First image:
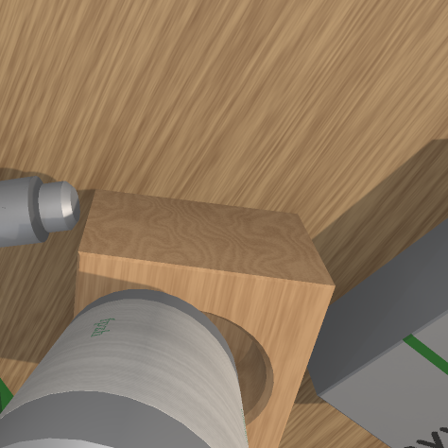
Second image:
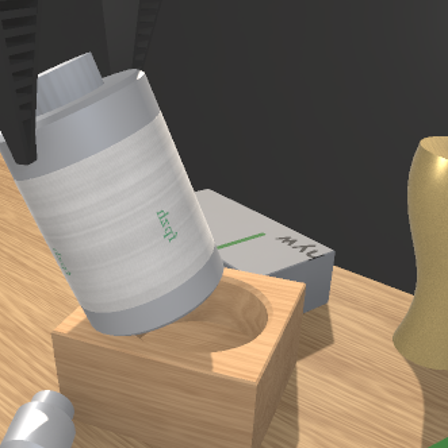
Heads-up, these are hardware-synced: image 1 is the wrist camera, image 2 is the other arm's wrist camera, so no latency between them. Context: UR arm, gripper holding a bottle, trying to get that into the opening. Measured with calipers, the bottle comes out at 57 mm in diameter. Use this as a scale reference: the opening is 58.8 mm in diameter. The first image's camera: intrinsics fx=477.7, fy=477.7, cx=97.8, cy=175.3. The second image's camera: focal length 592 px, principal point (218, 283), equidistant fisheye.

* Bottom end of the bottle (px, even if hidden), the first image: (144, 375)
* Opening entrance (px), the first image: (179, 380)
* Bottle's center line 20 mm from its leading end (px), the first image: (135, 409)
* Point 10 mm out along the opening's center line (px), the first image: (180, 404)
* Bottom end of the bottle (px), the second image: (157, 293)
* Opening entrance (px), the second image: (197, 308)
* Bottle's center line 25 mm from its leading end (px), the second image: (131, 239)
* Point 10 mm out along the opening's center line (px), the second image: (197, 287)
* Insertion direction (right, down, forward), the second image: [-0.03, 0.87, 0.49]
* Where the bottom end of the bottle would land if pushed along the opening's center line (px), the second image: (157, 318)
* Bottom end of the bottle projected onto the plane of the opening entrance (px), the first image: (145, 349)
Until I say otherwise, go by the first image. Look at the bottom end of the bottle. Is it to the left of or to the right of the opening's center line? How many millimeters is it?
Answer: 11.4 mm left
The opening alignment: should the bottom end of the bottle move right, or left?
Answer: Right
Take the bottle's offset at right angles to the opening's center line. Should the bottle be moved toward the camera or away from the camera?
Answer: away from the camera
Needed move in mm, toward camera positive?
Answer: -13.4 mm
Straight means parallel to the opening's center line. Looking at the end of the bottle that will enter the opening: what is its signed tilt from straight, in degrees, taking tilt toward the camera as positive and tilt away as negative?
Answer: -21.4°
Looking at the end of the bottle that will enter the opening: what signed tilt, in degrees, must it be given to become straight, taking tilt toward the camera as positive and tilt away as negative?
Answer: 21.4°
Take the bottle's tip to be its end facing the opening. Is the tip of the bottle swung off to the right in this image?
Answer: Yes.
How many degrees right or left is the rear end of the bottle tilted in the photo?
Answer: 4.8° left.
